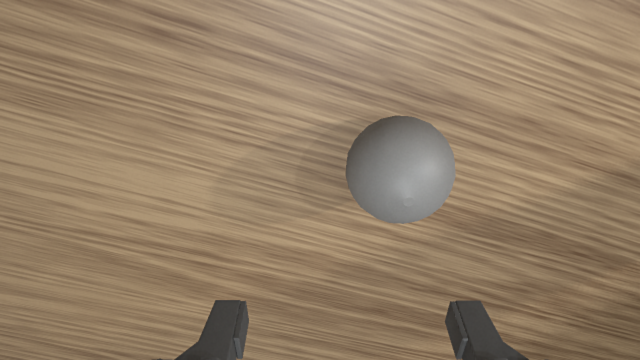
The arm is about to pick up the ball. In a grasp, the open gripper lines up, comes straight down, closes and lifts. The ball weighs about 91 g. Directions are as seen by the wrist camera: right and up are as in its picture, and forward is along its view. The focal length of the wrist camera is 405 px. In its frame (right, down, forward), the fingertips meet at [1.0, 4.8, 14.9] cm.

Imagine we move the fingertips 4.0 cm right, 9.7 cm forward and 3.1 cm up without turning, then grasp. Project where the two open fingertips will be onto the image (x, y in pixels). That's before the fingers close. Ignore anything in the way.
[341, 207] and [462, 207]

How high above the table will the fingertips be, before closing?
5.0 cm

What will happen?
It slips out of the fingers as they lift.

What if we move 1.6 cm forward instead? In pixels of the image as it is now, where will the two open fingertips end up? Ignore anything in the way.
[254, 297] and [434, 298]

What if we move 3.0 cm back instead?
[229, 343] and [479, 344]

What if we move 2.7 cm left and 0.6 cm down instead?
[173, 325] and [372, 325]
